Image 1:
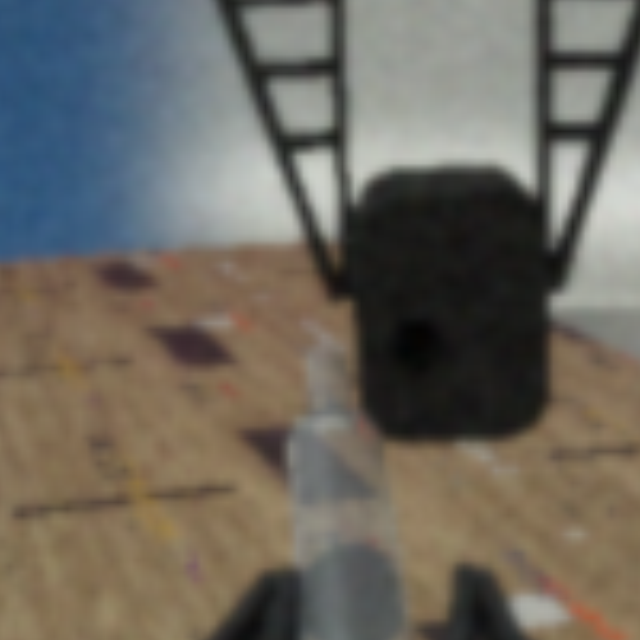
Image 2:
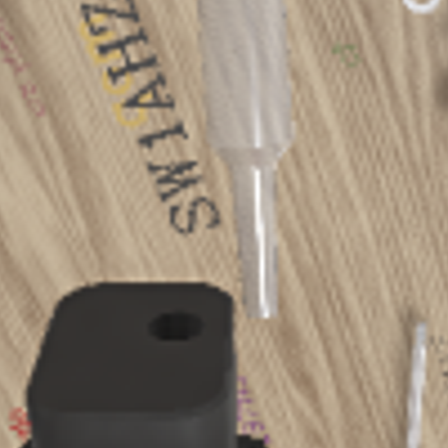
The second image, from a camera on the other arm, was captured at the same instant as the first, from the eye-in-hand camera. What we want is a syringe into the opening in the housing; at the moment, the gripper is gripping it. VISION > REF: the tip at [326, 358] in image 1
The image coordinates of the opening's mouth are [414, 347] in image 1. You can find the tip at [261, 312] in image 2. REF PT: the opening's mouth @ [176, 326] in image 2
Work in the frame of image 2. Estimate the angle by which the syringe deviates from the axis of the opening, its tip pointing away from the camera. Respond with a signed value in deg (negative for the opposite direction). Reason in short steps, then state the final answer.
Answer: If it were straight, the syringe would be seen about 61° from end-on
It's seen about 73° from end-on
Its tail end leans 73 - 61 = 12° further from the camera, so its tip points nearer to the camera
Answer: -12
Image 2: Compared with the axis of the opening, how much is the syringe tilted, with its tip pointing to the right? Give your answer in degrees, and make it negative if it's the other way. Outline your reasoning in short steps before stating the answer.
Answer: Tip at [261, 312]
30 mm back along its center line: [246, 81]
If it were straight, that would be at [260, 90]
The difference has a component of 11.9 px to the left
At about 8.44 px/mm, that's 11.9 / 8.44 = 1.4 mm
Its tail end leans asin(1.4 / 30) = 3° that way, so its tip points to the right
Answer: 3
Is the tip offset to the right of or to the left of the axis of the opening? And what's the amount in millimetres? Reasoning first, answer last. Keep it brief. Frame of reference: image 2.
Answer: Tip at [261, 312], opening at [176, 326]
Gap along the axis ≈ 1.7 mm
Pushed straight in, it lands at [261, 324]
Its miss has a component of 85.4 px to the right
Scale that way ≈ 7.69 px/mm
Offset = 85.4 / 7.69 = 11.1 mm
Answer: 11.1 mm right
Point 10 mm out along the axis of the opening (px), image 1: [416, 367]
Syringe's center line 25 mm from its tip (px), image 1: [336, 460]
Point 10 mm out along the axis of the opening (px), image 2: [172, 257]
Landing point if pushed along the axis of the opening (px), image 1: [326, 355]
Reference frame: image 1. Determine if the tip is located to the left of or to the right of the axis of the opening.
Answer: Left
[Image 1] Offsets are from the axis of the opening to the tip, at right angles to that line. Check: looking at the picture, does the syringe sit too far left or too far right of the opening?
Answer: Too far left
